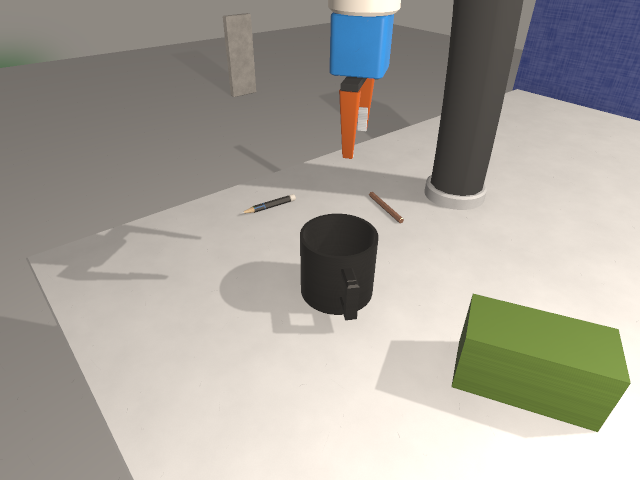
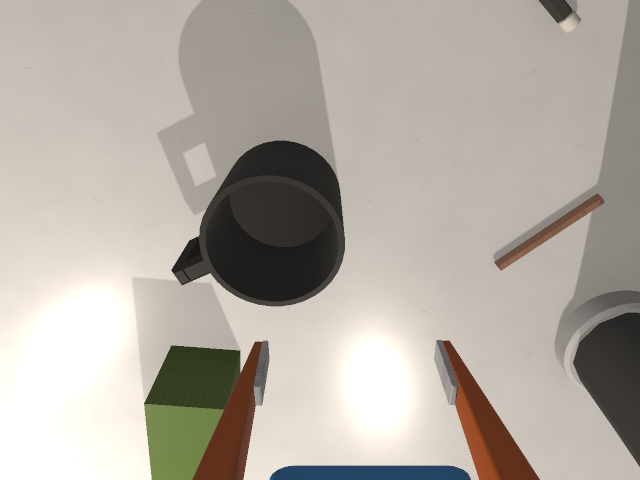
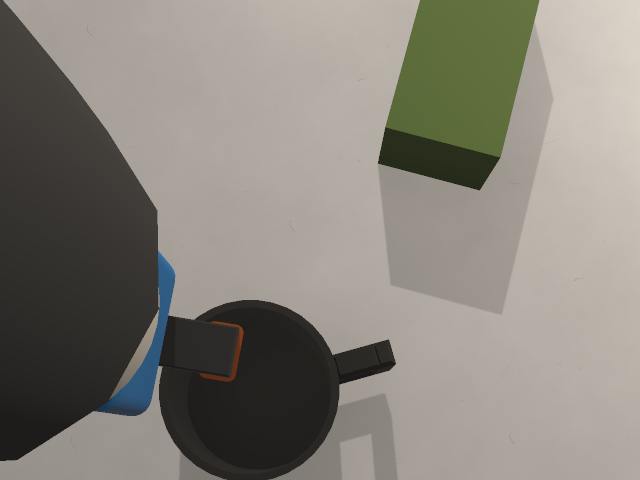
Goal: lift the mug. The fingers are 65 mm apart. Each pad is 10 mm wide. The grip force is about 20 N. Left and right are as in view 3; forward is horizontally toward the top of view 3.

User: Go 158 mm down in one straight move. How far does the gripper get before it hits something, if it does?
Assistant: About 149 mm
